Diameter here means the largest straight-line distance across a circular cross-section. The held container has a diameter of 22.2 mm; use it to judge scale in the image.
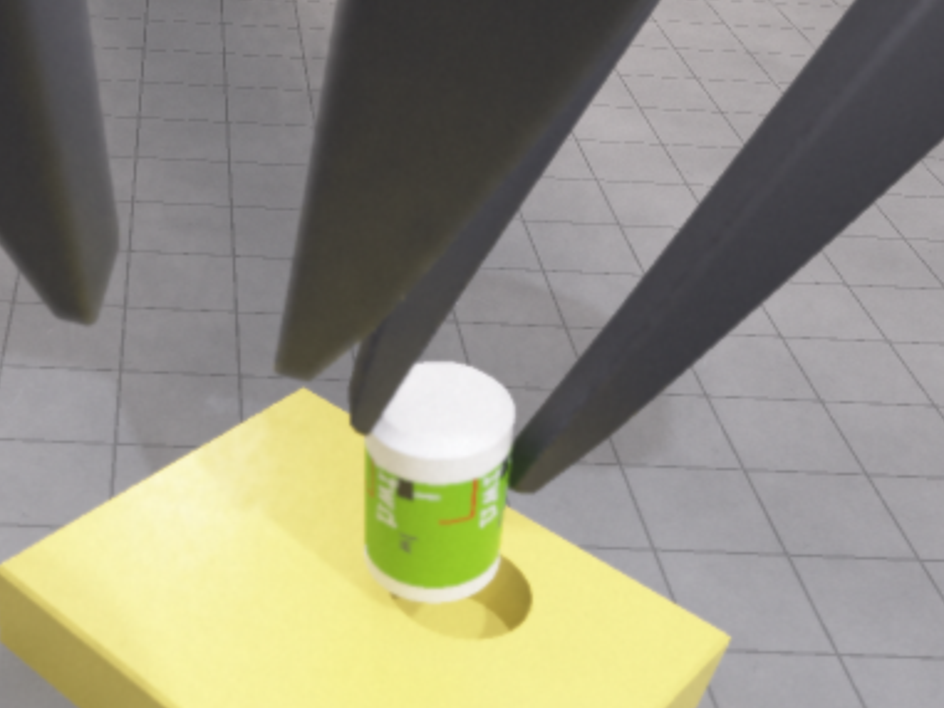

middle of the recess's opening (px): (459, 586)
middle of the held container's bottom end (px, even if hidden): (431, 562)
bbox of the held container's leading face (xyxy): [376, 524, 485, 601]
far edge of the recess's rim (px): (470, 541)
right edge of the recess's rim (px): (532, 605)
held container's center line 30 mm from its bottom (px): (437, 424)
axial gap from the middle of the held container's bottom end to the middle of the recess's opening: 5 mm
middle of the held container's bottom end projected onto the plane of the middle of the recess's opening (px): (425, 582)
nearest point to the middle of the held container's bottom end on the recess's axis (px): (464, 566)
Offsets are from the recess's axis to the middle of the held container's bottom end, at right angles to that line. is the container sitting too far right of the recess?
no
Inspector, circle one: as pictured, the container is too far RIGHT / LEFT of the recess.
Left
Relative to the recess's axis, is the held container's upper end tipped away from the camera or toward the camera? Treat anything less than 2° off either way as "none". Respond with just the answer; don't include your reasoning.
toward
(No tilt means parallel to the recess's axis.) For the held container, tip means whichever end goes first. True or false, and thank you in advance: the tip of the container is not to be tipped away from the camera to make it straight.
True
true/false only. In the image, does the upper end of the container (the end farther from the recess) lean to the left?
true
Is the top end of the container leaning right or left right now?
Left
